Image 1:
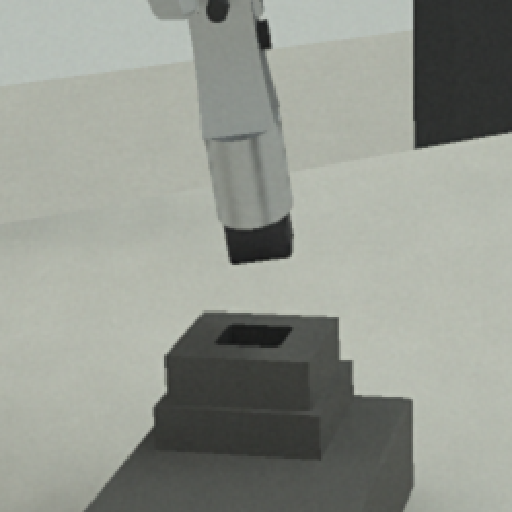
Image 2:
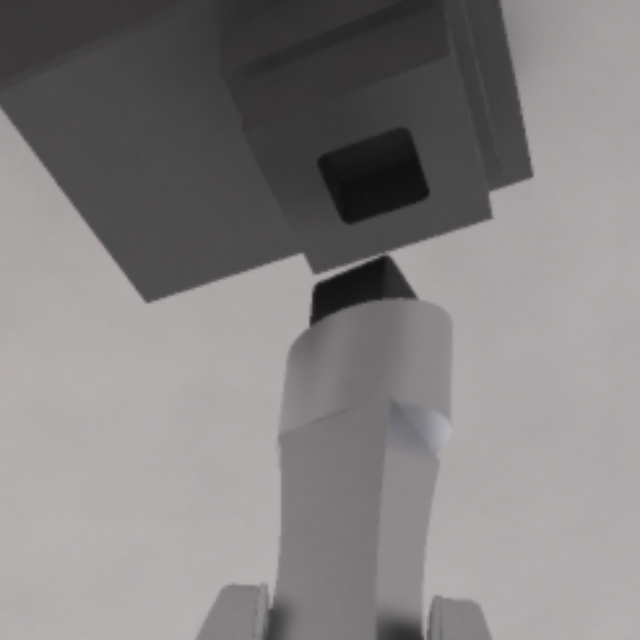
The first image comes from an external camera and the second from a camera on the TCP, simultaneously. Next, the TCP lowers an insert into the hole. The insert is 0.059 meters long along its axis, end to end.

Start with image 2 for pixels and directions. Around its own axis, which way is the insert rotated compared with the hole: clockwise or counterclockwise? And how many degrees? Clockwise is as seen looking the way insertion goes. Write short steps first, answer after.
Across its tip, its midline runs from [334, 311] to [407, 282]
Matched to the hole, that would run from [331, 306] to [410, 288]
So it's rolled about 11° counterclockwise
Answer: counterclockwise, 11 degrees
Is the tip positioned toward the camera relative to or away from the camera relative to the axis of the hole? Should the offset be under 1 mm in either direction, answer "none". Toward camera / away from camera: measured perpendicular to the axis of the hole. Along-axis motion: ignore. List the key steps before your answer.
Image 2: tip at [370, 297], hole at [374, 178]
Image 1: tip at [262, 251], hole at [254, 335]
Let g be the gap along the axis, d the offset away from image 2's camera, and s the offset to the right in image 2
s ≈ -1.9 mm
In image 2 it looks 13.7 mm out along the axis: 0.67 g + 0.74 d + 0.01 s = 13.7
In image 1 it looks 14.8 mm out along the axis: 0.95 g - 0.14 d + 0.28 s = 14.8
Solving: g = 16.6 mm, d = 3.5 mm
Answer: away
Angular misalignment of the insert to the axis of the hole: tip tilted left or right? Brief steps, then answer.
Tip at [370, 297]
30 mm back along its center line: [356, 491]
If it were straight, that would be at [388, 500]
The difference has a component of 30.5 px left
At about 8.71 px/mm, that's 30.5 / 8.71 = 3.5 mm
Its back end leans asin(3.5 / 30) = 7° that way, so its tip points right
Answer: right
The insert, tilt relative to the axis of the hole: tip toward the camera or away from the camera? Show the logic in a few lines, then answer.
If it were straight, the insert would be seen about 48° from end-on
It's seen about 44° from end-on
Its back end leans 48 - 44 = 4° toward the camera, so its tip points away from the camera
Answer: away
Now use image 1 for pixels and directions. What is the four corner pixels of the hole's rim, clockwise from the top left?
[229, 323], [294, 326], [279, 347], [212, 344]
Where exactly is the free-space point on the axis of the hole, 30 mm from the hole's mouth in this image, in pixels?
[247, 173]
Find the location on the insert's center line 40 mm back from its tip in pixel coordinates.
[225, 29]
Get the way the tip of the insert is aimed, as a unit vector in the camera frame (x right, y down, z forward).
[0.14, 0.90, 0.42]
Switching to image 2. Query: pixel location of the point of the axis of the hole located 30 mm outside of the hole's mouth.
[392, 363]
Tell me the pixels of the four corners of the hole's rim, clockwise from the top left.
[314, 157], [407, 124], [431, 197], [344, 226]
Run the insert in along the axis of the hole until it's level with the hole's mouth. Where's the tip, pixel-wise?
[361, 200]
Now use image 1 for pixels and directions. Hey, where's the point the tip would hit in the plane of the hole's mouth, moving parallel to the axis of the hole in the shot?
[265, 340]
